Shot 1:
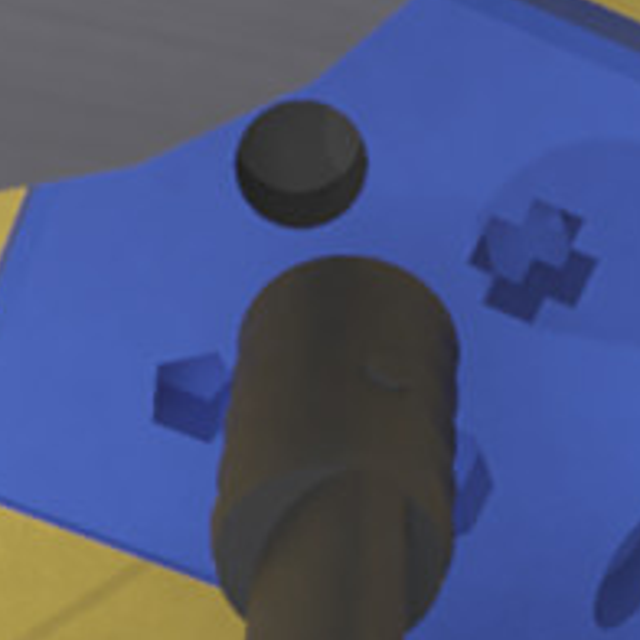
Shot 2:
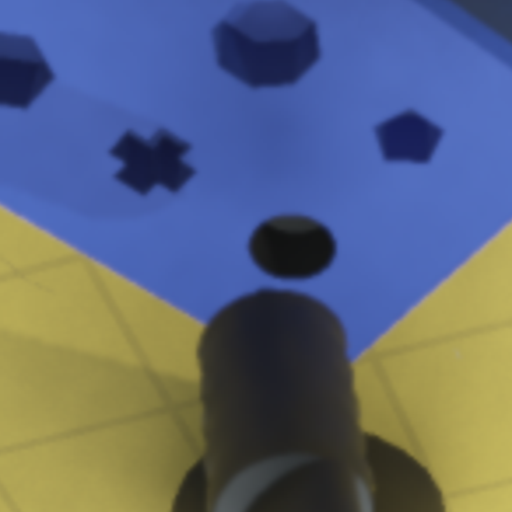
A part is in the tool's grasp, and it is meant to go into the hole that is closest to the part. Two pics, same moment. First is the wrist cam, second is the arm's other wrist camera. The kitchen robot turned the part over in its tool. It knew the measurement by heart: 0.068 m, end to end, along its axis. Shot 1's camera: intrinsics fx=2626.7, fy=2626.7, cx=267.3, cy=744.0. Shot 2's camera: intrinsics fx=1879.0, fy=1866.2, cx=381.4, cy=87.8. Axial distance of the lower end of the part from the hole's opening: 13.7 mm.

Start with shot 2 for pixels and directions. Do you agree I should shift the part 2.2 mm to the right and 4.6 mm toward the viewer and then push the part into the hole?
No. That move goes the wrong way. Tilt the part's back end 7° to the left and 8° away from the viewer, pivoting on its leading end. Move the part 2.2 mm to the right and 4.6 mm away from the viewer. Then push it straight in.
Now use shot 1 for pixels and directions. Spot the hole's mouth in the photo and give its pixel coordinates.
x=301, y=165
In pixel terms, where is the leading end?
x=353, y=289
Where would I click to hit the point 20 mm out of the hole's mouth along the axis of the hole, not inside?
x=309, y=264
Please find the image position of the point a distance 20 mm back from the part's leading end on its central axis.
x=339, y=452
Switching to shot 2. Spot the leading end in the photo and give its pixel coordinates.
x=266, y=301
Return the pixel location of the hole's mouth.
x=292, y=247
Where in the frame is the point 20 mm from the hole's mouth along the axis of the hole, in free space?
x=284, y=380
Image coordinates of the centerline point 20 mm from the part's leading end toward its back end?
x=282, y=428
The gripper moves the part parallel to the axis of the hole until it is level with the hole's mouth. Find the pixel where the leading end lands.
x=273, y=213
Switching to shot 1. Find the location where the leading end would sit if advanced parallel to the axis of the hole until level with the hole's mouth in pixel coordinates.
x=344, y=220
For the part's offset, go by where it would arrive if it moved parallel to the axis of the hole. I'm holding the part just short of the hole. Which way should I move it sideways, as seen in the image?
Left.
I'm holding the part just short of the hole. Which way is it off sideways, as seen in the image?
Right.
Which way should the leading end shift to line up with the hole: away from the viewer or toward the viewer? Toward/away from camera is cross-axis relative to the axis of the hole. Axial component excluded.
Toward
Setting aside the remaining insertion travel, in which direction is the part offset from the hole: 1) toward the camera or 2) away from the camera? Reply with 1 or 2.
2
